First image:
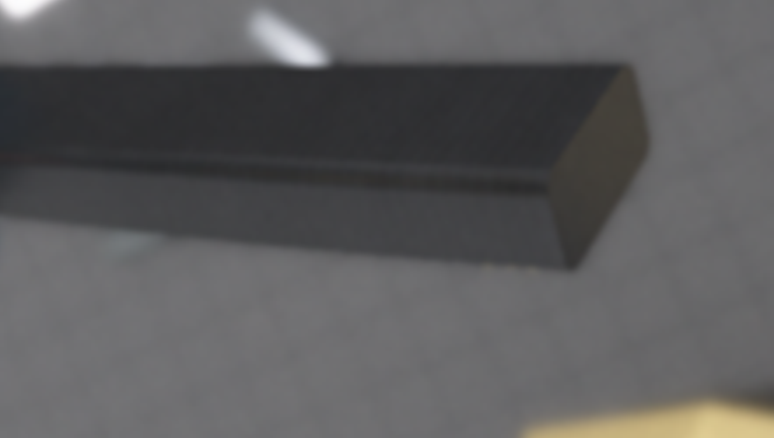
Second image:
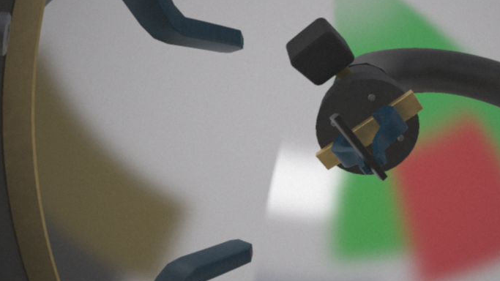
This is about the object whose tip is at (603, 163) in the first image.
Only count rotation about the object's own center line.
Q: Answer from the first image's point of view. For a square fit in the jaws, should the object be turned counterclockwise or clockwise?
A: clockwise
